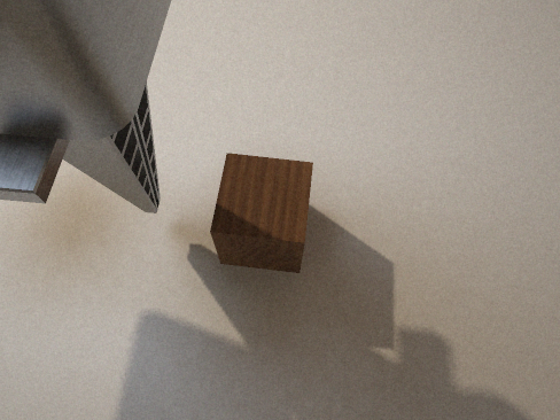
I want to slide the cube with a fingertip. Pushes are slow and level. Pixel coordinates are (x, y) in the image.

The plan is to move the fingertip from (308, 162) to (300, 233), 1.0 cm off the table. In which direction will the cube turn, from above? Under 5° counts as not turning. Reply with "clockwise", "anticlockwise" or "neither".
clockwise
